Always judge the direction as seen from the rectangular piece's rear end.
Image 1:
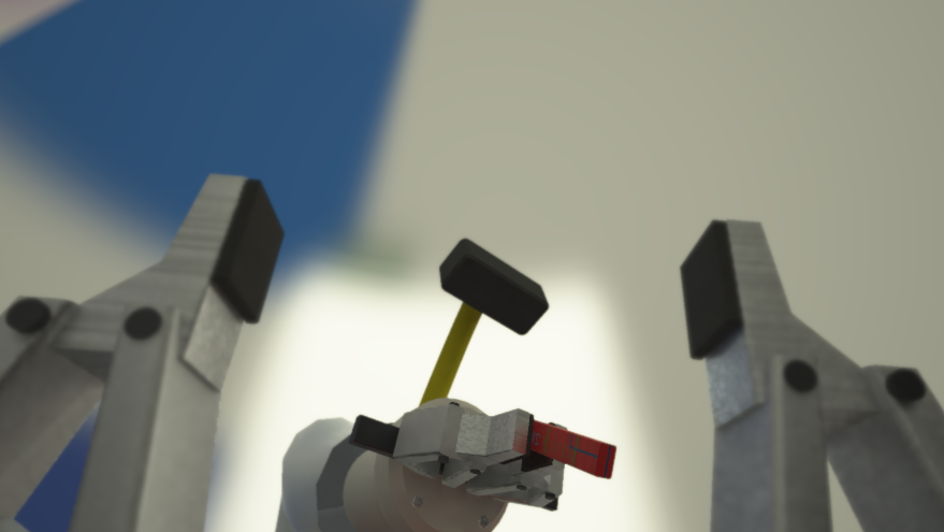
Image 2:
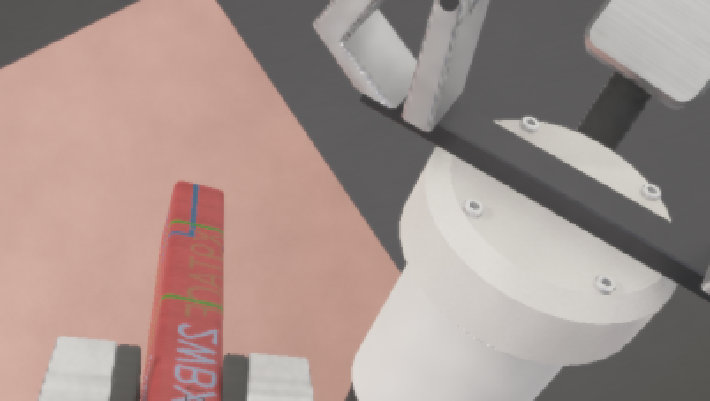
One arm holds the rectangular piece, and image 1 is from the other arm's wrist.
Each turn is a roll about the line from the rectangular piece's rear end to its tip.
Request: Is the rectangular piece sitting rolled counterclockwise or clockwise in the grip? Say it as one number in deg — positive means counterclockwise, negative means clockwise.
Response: -8
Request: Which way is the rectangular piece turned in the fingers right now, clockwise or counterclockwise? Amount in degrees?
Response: clockwise, 8 degrees
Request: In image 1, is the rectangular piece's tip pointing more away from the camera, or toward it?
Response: toward
